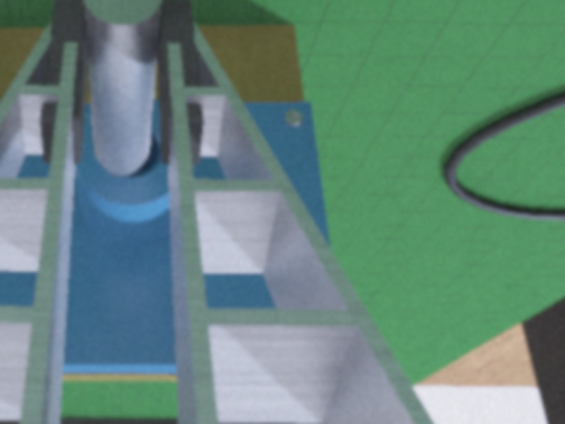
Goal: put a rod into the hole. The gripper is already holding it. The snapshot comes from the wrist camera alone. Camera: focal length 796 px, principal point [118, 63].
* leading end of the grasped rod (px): [121, 159]
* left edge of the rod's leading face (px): [102, 160]
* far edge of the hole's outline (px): [130, 123]
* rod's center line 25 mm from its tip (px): [121, 110]
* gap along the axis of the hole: 0.3 mm
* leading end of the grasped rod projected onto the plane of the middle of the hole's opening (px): [121, 160]
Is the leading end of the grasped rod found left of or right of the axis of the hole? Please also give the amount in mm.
2.7 mm left
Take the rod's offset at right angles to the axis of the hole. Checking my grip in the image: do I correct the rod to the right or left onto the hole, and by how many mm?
Right, 2.7 mm
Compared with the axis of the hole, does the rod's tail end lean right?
yes
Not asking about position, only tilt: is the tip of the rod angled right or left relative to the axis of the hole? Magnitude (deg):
1.8° left
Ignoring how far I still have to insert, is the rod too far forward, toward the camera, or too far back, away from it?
It's too far forward.
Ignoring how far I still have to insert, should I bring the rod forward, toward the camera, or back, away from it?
I should bring it back.
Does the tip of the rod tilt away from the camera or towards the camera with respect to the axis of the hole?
away
